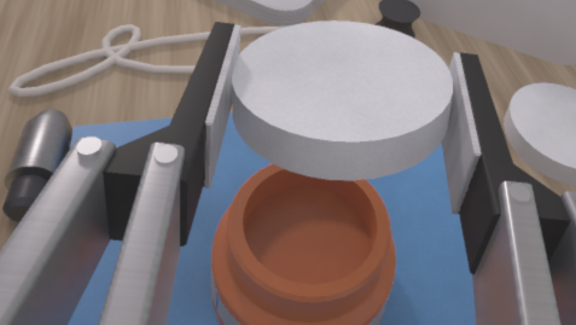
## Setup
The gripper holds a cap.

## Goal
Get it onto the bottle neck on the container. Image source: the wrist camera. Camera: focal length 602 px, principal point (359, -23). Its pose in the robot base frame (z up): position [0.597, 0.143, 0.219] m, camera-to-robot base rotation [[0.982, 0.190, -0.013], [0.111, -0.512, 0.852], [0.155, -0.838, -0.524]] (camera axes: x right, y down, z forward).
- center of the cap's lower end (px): (341, 106)
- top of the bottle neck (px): (311, 219)
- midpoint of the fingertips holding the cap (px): (343, 68)
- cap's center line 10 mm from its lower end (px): (343, 75)
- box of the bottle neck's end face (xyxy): [230, 157, 388, 296]
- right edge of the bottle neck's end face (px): (388, 233)
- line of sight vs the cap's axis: 55°
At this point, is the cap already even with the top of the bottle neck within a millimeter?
no
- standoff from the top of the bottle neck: 54.0 mm
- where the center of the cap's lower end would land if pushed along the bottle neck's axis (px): (318, 225)
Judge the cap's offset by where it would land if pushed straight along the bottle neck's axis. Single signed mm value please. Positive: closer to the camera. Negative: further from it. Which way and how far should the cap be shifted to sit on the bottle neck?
-1.9
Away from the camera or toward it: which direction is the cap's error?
Toward the camera.
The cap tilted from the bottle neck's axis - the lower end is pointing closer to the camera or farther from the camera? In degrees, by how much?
closer, 9°
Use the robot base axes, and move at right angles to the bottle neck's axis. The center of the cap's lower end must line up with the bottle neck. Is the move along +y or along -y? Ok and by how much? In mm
+y, 1.8 mm
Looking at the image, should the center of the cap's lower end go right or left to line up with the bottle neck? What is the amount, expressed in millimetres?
left, 2.7 mm
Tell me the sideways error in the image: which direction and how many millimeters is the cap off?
Right, 2.7 mm
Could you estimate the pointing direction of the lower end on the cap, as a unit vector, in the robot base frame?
[0.10, -0.15, -0.98]
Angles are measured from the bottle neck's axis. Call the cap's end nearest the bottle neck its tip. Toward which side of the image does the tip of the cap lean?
Right
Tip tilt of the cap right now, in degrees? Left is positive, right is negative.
-6°
